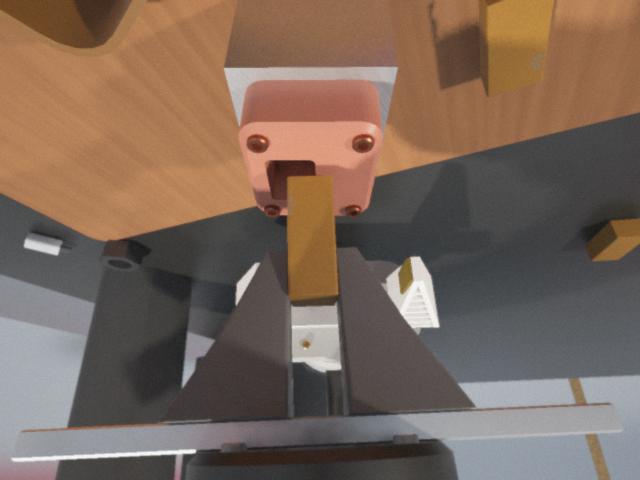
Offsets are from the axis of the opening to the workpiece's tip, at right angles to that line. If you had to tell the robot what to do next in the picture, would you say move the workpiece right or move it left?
I'd say move it left.

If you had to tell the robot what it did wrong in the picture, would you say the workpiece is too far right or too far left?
I'd say it's too far right.

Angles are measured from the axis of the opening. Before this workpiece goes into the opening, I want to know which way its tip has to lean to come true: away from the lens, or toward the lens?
Away from the lens

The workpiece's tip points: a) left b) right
a

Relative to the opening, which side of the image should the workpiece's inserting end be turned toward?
Right

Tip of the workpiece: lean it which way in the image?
Right
